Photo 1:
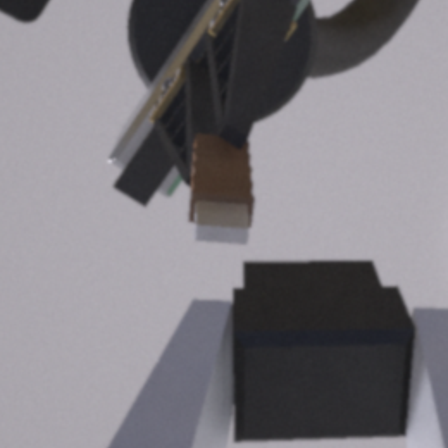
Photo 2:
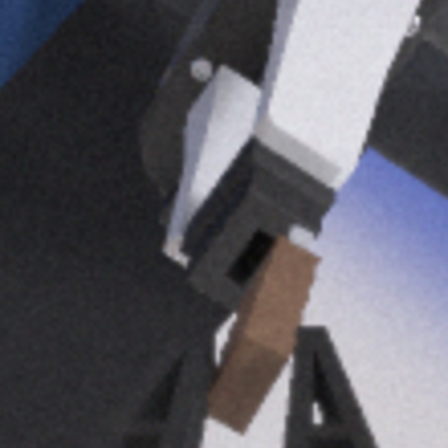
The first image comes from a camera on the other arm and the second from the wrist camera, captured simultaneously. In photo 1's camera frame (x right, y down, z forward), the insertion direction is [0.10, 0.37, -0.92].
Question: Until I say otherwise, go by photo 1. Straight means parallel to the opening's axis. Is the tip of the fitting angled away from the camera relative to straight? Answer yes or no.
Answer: yes
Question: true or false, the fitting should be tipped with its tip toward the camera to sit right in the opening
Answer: true
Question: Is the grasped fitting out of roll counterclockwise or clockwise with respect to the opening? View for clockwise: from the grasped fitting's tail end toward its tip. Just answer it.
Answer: Counterclockwise
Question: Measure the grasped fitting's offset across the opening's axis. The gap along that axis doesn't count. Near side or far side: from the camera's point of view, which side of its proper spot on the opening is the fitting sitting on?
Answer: Near side
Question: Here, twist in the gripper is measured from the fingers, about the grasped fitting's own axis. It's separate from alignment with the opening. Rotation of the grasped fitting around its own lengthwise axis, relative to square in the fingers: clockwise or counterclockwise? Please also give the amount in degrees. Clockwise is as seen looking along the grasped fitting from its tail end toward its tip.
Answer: Clockwise, 29°
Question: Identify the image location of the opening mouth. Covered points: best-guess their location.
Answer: [307, 298]
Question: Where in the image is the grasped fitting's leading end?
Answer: [221, 234]
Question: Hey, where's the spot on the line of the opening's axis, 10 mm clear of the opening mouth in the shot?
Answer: [301, 270]
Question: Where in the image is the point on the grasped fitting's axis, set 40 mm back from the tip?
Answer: [221, 148]
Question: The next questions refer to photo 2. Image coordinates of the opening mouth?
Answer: [250, 257]
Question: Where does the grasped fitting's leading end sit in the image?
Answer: [288, 257]
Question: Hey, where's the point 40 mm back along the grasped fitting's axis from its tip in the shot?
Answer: [243, 385]
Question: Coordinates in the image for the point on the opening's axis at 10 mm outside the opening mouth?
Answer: [245, 285]
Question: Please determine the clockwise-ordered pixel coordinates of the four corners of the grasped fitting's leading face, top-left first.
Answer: [294, 224], [314, 235], [282, 289], [262, 278]
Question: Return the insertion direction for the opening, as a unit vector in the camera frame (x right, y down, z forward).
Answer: [0.02, -0.44, 0.90]
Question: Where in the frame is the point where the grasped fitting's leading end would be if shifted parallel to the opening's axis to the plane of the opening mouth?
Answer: [296, 191]
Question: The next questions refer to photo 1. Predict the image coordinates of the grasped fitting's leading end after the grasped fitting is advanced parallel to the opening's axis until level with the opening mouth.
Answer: [219, 297]
